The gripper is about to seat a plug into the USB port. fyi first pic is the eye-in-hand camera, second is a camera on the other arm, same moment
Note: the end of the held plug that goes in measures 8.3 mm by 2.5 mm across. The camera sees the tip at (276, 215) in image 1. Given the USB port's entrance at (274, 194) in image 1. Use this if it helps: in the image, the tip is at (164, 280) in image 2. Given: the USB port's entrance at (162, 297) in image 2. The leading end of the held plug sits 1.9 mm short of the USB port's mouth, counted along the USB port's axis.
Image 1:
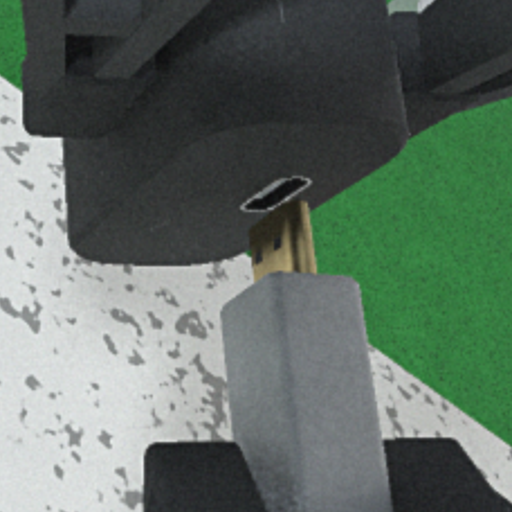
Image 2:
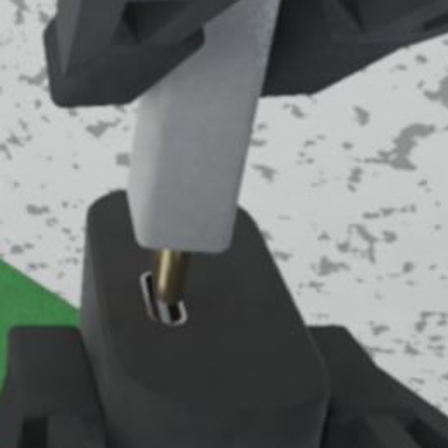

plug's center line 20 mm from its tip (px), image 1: (305, 446)
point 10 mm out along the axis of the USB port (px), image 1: (288, 305)
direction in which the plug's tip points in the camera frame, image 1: [-0.02, -0.91, 0.41]
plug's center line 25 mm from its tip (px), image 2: (204, 45)
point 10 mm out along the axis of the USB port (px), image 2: (172, 208)
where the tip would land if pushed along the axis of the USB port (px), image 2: (162, 296)
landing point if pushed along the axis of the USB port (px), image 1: (274, 195)

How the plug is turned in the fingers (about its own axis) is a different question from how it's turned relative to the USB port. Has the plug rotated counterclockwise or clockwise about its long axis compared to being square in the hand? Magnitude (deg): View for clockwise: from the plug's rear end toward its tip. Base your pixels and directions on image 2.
clockwise, 14°

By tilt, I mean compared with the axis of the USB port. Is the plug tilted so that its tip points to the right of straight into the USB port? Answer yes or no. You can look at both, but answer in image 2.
no

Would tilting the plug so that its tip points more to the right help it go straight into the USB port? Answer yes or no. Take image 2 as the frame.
yes

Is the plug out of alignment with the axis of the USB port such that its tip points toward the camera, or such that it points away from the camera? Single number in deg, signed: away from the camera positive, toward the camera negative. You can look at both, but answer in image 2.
3

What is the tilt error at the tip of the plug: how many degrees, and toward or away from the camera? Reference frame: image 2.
3° away from the camera

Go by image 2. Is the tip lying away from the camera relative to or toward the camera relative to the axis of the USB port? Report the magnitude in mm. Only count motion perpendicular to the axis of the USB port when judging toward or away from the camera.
away, 0.2 mm
